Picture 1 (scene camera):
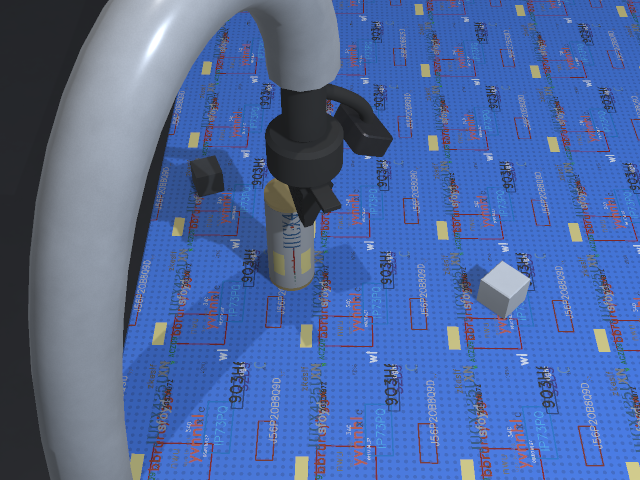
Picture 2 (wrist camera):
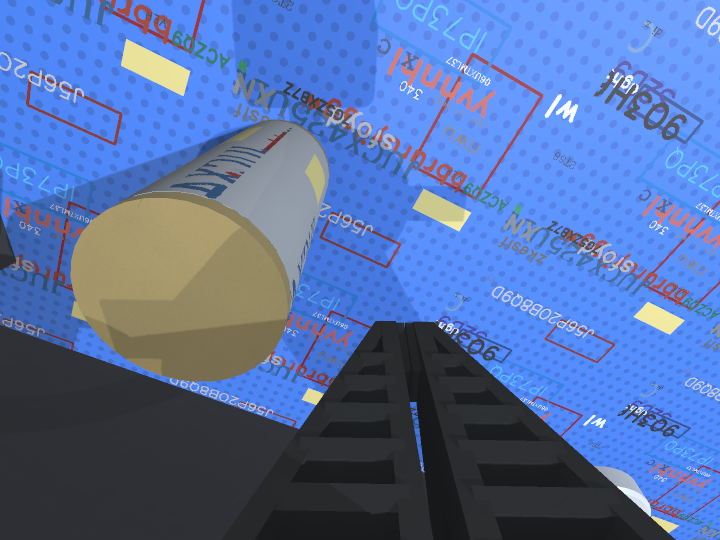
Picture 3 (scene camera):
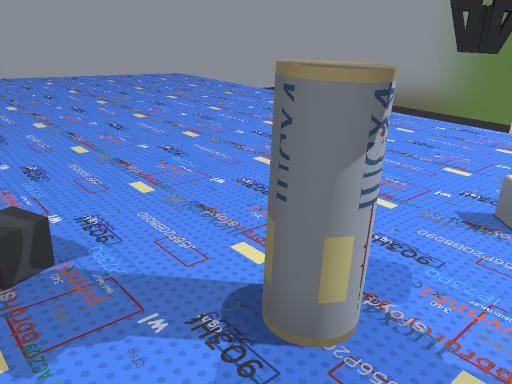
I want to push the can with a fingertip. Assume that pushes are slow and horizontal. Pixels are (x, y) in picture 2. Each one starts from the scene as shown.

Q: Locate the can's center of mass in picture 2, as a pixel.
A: (249, 211)

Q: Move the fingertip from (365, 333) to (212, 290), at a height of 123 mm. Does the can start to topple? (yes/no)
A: yes

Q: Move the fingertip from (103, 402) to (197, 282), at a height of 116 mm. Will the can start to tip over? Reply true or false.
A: true
